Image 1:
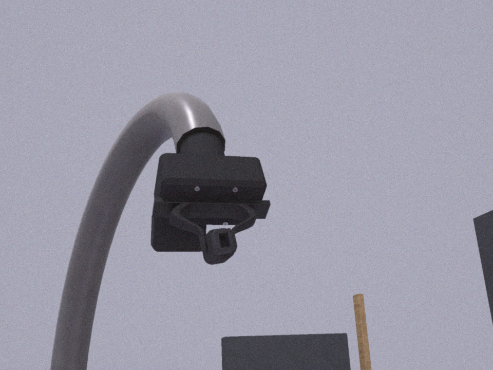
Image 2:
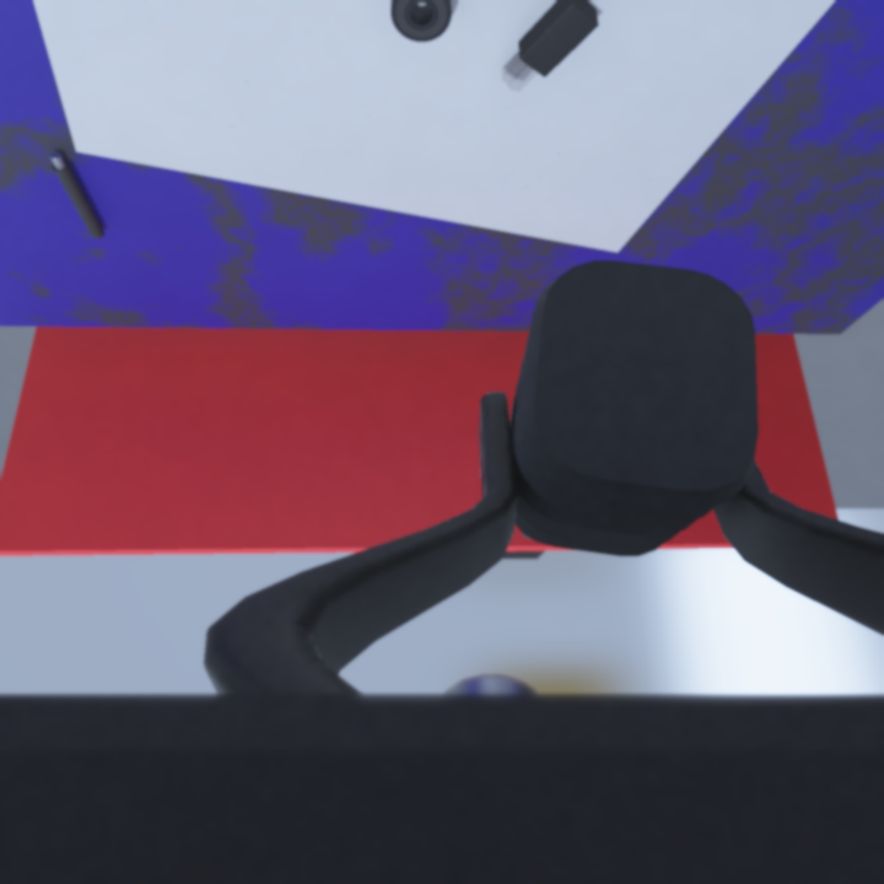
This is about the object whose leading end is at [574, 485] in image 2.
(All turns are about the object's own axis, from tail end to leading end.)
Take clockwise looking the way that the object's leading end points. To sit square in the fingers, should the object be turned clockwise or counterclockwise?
counterclockwise

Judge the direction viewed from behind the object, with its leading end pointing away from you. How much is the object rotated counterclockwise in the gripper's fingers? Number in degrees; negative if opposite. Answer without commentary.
-8

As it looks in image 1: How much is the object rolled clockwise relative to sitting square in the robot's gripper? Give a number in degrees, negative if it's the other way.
-8

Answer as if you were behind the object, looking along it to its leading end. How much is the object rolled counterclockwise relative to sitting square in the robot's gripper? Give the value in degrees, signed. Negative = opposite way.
-8
